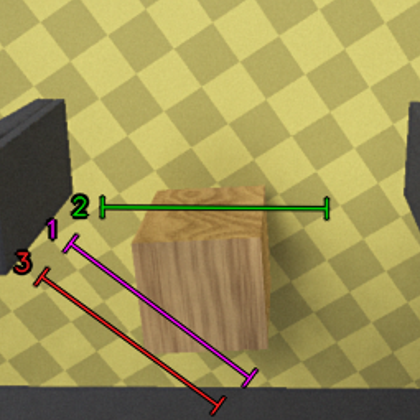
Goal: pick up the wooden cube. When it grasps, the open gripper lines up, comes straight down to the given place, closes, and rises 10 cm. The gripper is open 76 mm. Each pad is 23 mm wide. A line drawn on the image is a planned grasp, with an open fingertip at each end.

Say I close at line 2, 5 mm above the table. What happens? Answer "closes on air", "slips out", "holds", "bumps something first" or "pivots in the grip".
holds
